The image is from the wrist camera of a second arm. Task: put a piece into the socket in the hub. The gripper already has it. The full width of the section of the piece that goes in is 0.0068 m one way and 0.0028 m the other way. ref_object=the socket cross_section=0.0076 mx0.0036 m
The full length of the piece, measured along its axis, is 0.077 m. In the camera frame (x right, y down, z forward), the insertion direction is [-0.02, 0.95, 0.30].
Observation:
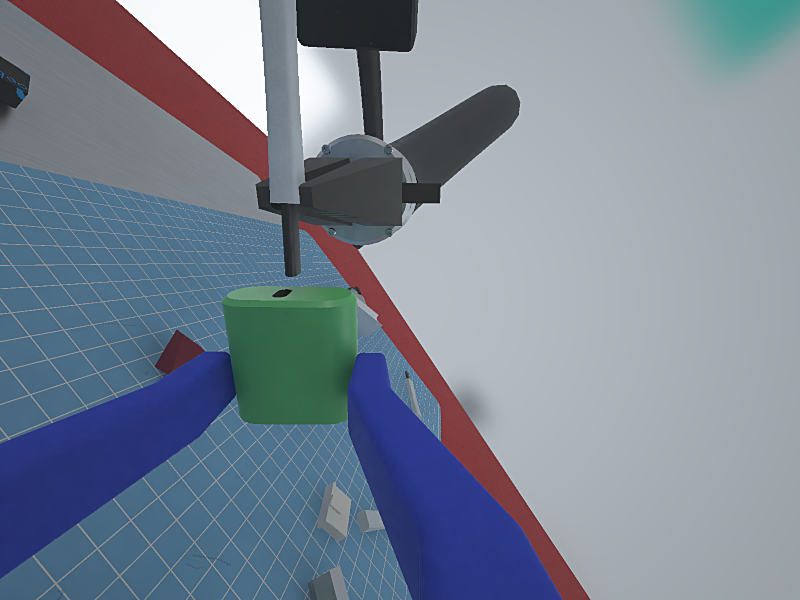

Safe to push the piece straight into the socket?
No. Shift the piece 3 mm left and 2 mm farther from the camera. Then push it straight in.
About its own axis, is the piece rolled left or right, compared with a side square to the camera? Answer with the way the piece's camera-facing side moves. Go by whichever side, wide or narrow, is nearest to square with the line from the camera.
left
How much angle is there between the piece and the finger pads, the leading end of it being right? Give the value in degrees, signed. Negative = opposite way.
-1.4
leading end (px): (293, 274)
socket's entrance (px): (282, 293)
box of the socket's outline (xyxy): [272, 289, 291, 297]
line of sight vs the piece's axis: 79.2°
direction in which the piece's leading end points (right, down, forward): [-0.03, 0.96, 0.26]
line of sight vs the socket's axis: 74.5°
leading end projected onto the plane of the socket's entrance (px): (295, 293)
